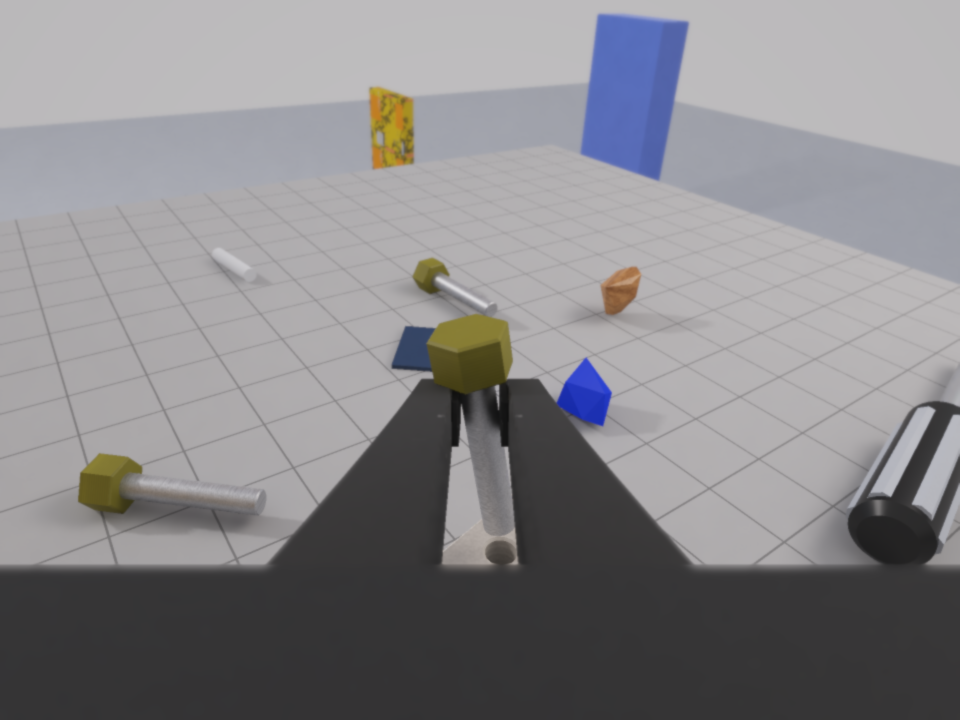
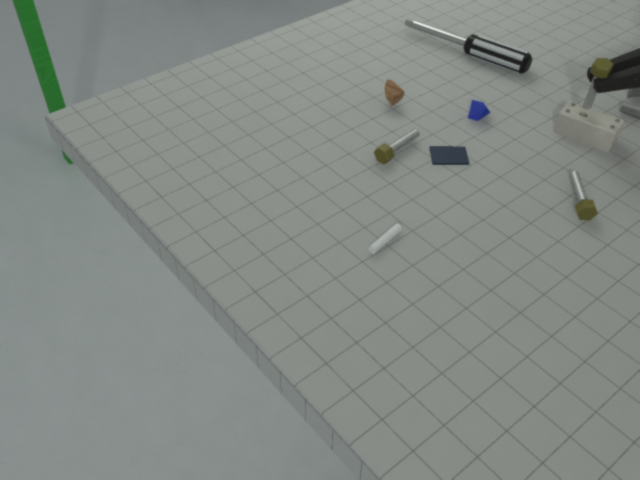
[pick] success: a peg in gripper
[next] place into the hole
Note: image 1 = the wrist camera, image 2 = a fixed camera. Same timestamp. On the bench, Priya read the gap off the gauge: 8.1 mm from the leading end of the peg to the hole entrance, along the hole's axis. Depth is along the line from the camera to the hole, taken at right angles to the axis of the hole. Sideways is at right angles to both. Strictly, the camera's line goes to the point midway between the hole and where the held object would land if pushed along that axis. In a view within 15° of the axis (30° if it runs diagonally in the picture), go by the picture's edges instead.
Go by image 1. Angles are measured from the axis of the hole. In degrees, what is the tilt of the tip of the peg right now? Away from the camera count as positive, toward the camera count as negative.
-3.4°
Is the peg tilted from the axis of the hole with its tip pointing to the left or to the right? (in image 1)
Right
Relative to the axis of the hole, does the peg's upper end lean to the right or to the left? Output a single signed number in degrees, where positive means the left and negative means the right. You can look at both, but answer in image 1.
+10.8
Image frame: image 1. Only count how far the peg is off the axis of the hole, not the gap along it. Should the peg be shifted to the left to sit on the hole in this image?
No
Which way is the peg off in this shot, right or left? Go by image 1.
It's off to the left.
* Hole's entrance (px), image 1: x=501, y=550
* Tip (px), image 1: x=499, y=526
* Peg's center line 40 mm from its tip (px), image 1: x=474, y=372
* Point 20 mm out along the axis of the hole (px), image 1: x=506, y=486
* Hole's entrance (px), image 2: x=584, y=114
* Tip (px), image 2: x=586, y=107
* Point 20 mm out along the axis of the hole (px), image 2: x=590, y=94
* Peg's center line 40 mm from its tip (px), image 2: x=600, y=72
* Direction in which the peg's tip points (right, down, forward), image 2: [0.05, 0.57, 0.82]
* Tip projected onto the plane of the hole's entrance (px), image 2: x=584, y=114
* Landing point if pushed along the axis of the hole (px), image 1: x=497, y=550
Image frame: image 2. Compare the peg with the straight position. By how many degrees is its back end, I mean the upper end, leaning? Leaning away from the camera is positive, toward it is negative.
-11.3°
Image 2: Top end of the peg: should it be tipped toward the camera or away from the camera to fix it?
away
